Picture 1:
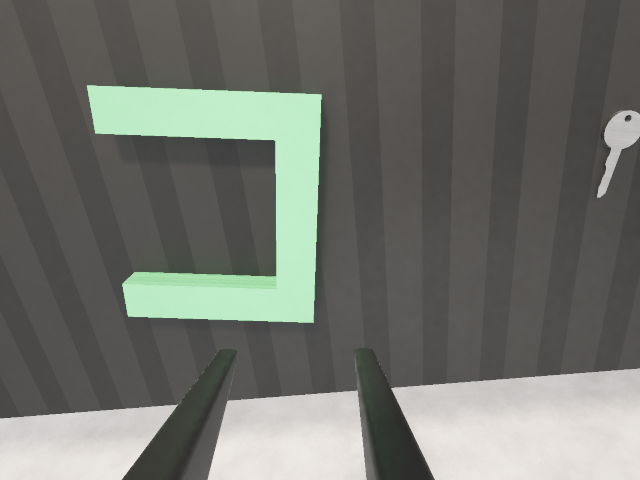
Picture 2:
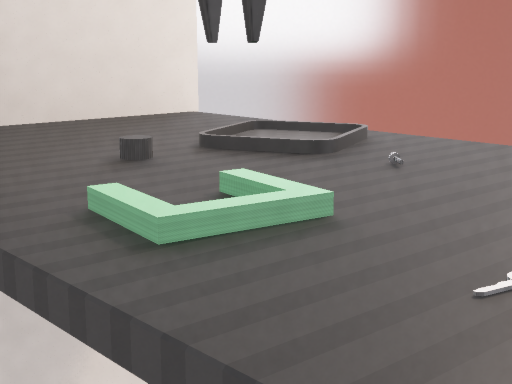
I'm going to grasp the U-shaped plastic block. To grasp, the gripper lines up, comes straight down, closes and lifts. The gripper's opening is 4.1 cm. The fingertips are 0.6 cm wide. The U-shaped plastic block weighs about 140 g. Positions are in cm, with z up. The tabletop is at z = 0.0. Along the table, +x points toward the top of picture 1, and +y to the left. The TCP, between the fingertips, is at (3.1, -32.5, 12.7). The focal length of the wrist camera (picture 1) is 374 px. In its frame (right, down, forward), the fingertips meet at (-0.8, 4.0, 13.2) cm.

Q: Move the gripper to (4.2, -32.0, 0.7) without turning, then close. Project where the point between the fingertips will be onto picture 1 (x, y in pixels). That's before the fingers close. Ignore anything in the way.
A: (299, 218)

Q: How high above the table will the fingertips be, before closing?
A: 0.7 cm

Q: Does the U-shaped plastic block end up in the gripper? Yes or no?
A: Yes

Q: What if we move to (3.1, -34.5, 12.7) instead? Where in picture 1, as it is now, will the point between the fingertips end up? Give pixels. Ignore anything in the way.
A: (354, 354)

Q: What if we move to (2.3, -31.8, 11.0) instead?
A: (281, 342)

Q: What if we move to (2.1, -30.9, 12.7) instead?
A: (253, 375)

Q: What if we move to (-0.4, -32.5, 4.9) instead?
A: (306, 315)
